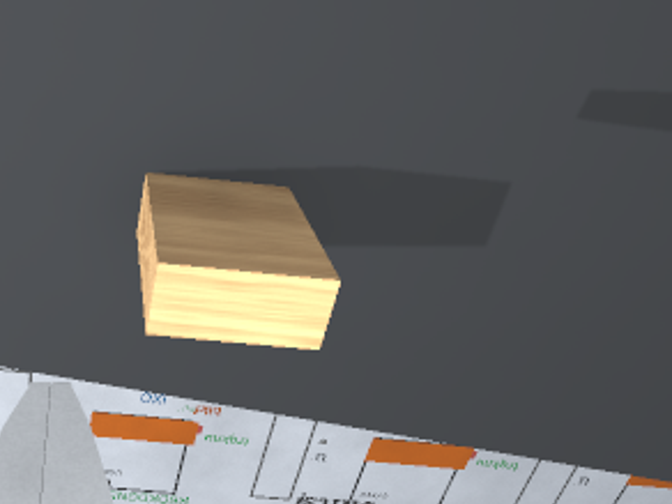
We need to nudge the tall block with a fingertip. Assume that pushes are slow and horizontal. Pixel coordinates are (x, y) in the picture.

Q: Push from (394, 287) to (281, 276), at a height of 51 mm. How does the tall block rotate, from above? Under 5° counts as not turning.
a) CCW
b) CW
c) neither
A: c
